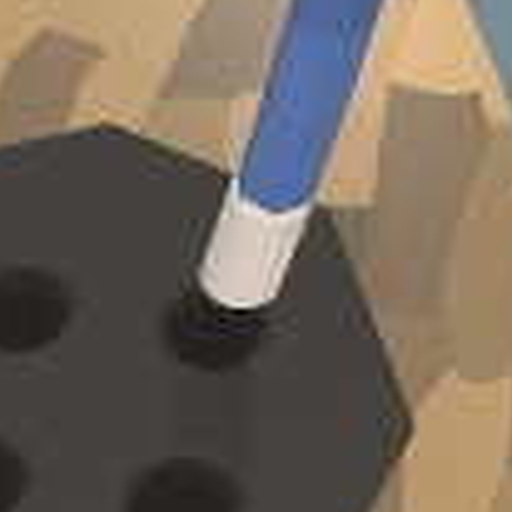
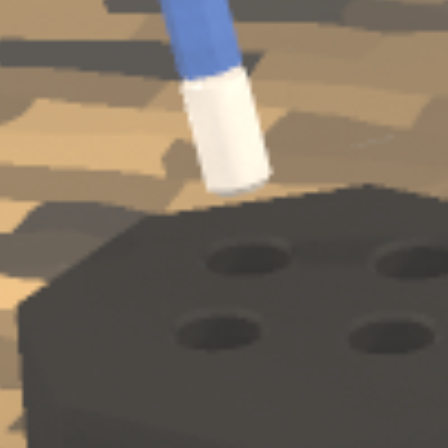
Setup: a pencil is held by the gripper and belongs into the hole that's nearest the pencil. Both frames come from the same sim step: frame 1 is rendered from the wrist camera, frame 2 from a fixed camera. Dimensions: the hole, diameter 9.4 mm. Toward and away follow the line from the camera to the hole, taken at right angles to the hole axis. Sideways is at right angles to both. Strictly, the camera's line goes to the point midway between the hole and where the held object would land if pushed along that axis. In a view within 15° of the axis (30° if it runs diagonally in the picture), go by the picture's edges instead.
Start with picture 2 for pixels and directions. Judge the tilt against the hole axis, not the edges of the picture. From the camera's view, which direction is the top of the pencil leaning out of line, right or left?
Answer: Left

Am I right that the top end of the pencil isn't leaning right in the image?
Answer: Yes

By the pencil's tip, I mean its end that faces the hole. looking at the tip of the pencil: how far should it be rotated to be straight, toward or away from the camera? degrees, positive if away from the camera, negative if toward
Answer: +10°

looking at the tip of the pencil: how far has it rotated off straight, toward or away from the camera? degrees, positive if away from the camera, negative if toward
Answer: -10°

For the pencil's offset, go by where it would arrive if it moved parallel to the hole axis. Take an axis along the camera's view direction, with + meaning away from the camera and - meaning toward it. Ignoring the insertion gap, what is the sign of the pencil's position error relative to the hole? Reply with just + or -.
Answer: +

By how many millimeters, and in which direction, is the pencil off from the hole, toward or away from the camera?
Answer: 1.5 mm away from the camera

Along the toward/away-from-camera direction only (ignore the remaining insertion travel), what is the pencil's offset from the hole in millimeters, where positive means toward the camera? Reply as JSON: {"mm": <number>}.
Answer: {"mm": -1.5}
